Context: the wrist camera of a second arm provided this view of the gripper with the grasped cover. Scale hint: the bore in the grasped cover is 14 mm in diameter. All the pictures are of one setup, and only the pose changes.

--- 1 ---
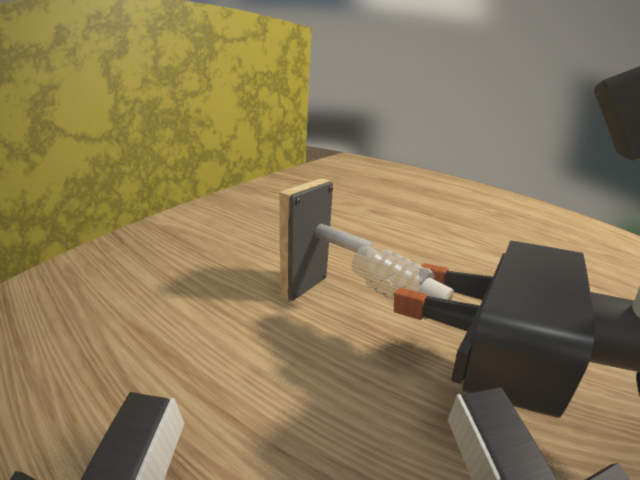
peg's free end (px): [371, 250]
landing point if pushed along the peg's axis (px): [358, 258]
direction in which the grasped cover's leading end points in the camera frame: [-0.68, -0.37, 0.63]

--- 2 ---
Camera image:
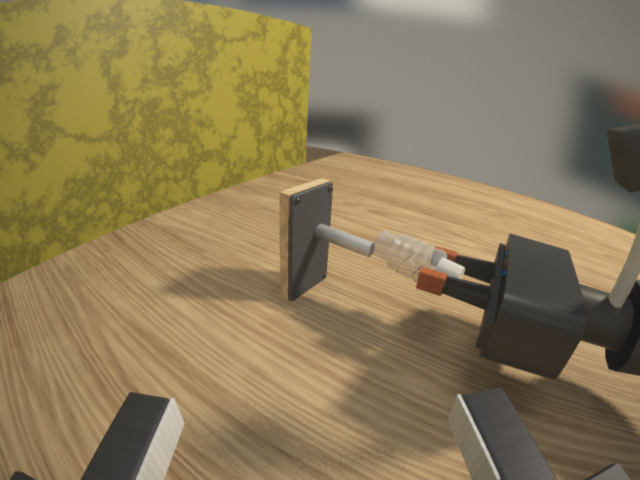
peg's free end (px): [371, 250]
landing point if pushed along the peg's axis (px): [378, 242]
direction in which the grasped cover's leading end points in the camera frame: [-0.74, -0.37, 0.56]

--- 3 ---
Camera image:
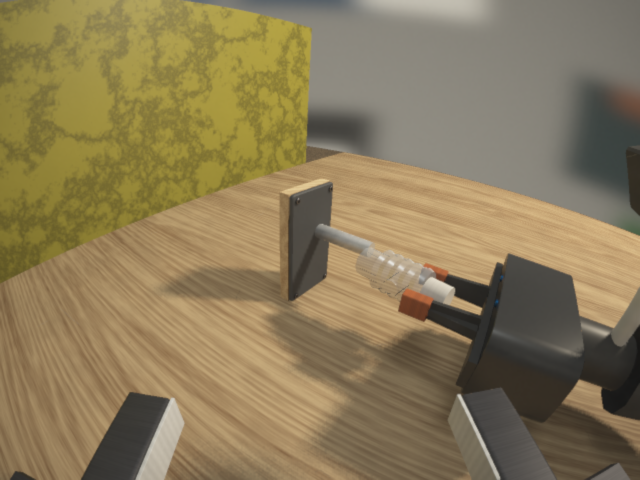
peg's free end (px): [371, 250]
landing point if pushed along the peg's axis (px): [362, 259]
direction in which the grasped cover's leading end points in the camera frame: [-0.69, -0.35, 0.63]

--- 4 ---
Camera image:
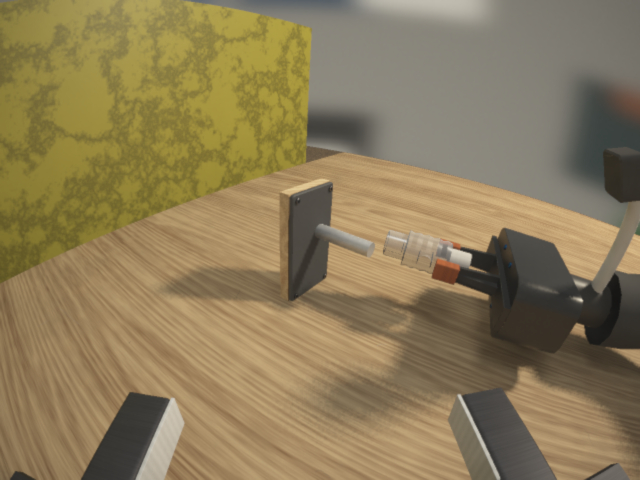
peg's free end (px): [371, 250]
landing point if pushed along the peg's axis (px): [383, 241]
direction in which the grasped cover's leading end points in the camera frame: [-0.91, -0.27, 0.31]

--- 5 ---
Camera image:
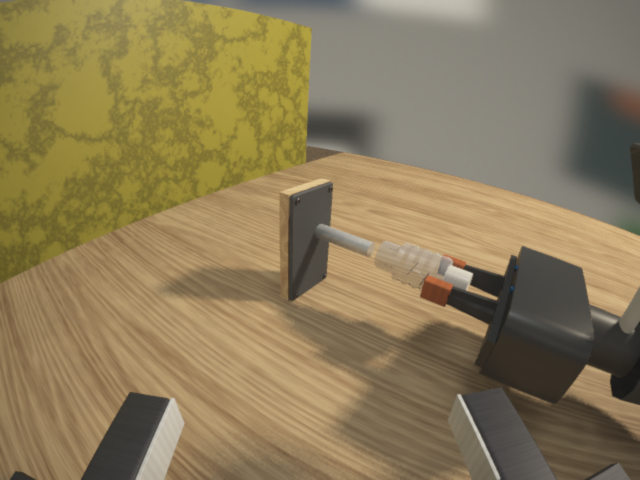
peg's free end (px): [371, 250]
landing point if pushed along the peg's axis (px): [371, 250]
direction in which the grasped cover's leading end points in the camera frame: [-0.79, -0.31, 0.52]

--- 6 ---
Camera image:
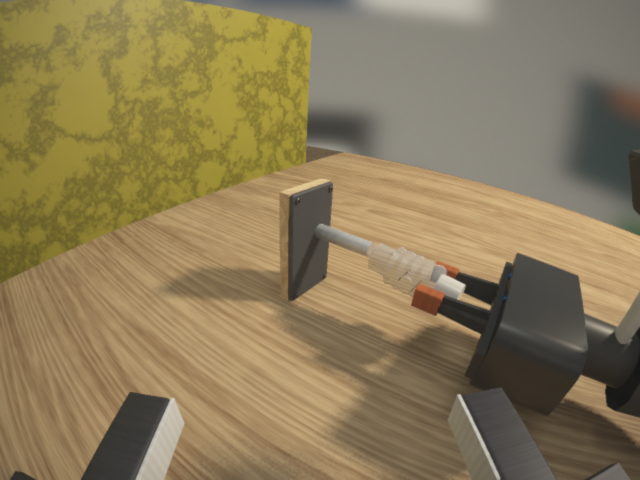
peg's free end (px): [371, 250]
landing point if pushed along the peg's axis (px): [368, 253]
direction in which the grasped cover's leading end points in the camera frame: [-0.75, -0.39, 0.54]

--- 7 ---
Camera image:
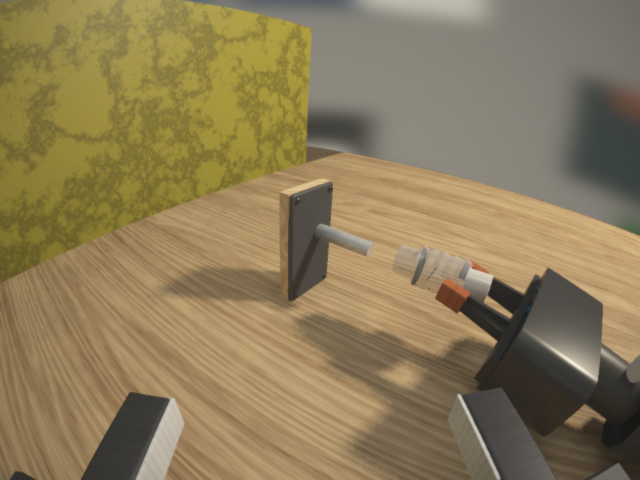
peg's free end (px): [371, 250]
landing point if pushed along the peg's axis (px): [371, 248]
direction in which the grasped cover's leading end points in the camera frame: [-0.79, -0.28, 0.54]

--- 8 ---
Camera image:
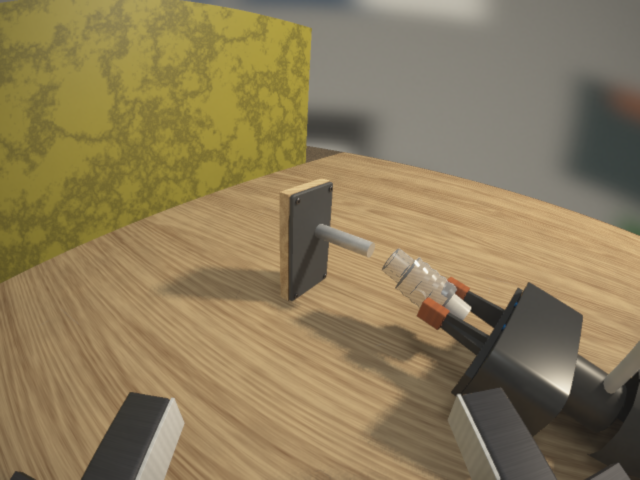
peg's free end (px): [371, 250]
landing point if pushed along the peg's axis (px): [370, 251]
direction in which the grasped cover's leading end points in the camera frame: [-0.72, -0.60, 0.35]
